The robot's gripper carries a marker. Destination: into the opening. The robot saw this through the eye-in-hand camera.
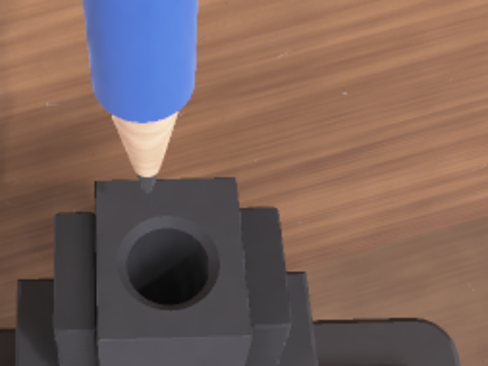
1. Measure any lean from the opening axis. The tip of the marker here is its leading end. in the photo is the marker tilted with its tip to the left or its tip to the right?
right

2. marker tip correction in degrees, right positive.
-2

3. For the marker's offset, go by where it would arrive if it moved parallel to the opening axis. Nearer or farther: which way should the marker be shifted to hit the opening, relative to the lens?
Nearer

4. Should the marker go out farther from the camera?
No

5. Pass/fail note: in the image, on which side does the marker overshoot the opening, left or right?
Left
